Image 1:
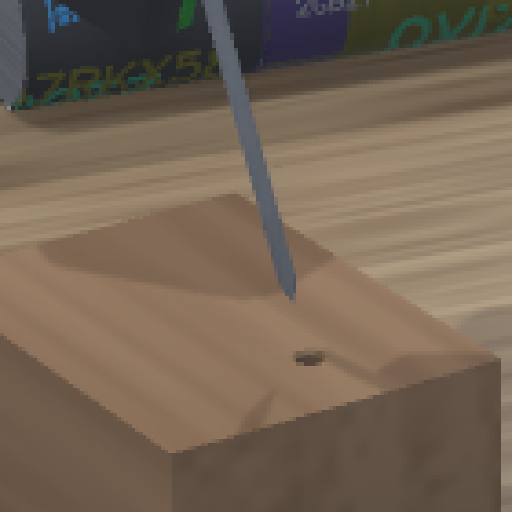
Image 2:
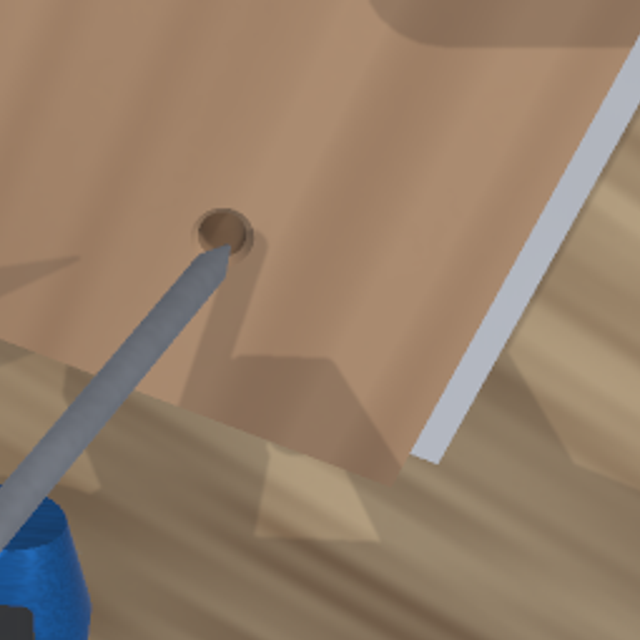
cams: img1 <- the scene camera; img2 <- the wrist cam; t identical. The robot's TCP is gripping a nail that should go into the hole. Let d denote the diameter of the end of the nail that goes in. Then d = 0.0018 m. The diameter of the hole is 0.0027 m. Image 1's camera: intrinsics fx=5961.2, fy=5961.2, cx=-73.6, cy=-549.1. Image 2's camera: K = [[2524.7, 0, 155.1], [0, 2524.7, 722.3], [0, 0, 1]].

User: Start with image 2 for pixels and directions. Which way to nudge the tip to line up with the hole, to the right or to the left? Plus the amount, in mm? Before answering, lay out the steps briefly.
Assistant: Tip at (228, 246), hole at (222, 237)
Gap along the axis ≈ 5.4 mm
Pushed straight in, it lands at (226, 204)
Its miss has a component of 5.5 px to the right
Scale that way ≈ 18.51 px/mm
Offset = 5.5 / 18.51 = 0.3 mm
Answer: left, 0.3 mm
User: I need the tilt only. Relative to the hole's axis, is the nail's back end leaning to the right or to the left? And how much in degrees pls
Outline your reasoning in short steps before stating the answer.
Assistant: Tip at (228, 246)
20 mm back along its center line: (78, 426)
If it were straight, that would be at (237, 431)
The difference has a component of 160.1 px to the left
At about 21.78 px/mm, that's 160.1 / 21.78 = 7.4 mm
Its back end leans asin(7.4 / 20) = 22° that way, so its tip points to the right
Answer: left, 22°
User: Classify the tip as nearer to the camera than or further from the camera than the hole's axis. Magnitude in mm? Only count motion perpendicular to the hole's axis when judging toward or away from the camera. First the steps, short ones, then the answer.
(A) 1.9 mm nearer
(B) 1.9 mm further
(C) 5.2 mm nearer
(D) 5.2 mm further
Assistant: Image 2: tip at (228, 246), hole at (222, 237)
Image 1: tip at (292, 301), hole at (309, 357)
Let g be the gap along the axis, d the offset away from image 2's camera, and s the offset to the right in image 2
s ≈ 0.3 mm
In image 2 it looks 0.5 mm out along the axis: 0.41 g + 0.91 d = 0.5
In image 1 it looks 5.4 mm out along the axis: 0.9 g - 0.22 d + 0.37 s = 5.4
Solving: g = 5.4 mm, d = -1.9 mm
Answer: A
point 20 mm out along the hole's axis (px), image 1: (307, 166)
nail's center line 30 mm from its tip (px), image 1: (231, 71)
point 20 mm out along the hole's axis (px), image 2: (230, 412)
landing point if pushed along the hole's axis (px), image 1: (293, 352)
